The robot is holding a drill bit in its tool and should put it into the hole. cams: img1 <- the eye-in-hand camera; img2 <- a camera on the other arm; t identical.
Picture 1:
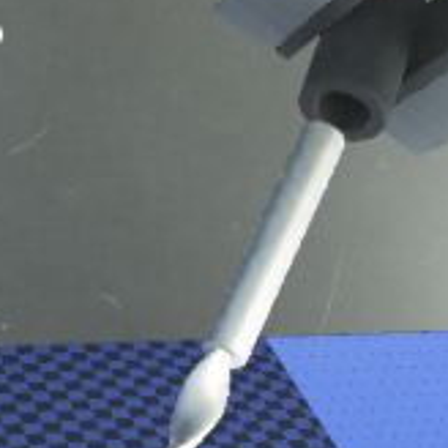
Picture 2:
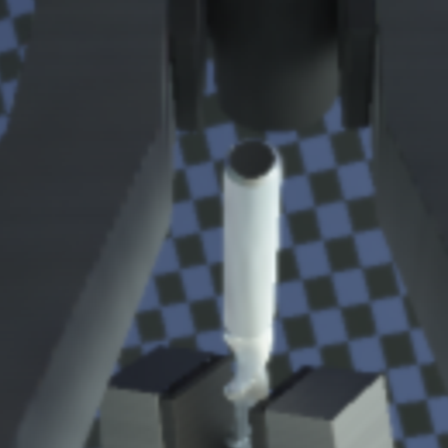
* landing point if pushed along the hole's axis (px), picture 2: [249, 115]
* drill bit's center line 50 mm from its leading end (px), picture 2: [246, 394]

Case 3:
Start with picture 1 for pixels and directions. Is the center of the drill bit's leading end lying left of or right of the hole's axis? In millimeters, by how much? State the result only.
left, 1.2 mm
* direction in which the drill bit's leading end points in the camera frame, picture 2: [0.08, -0.68, -0.72]
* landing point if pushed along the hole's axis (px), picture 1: [339, 90]
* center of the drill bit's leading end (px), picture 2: [252, 159]

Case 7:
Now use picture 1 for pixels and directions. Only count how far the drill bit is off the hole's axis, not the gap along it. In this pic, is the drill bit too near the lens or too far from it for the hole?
Too near

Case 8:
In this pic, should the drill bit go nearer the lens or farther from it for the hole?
Farther
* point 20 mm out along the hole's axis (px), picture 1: [296, 249]
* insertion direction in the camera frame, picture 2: [0.01, -0.76, -0.64]
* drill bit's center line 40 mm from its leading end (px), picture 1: [190, 425]
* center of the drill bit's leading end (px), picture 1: [325, 132]

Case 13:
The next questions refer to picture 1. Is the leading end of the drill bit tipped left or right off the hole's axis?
right

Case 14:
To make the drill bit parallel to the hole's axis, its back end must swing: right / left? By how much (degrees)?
right, 6 degrees
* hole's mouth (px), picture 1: [342, 112]
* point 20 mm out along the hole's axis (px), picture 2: [283, 223]
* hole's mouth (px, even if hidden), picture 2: [277, 89]
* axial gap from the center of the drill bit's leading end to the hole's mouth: 6.2 mm

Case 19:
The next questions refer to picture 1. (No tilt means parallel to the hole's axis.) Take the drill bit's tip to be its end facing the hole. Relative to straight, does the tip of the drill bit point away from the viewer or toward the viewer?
toward

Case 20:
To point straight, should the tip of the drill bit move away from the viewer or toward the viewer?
away
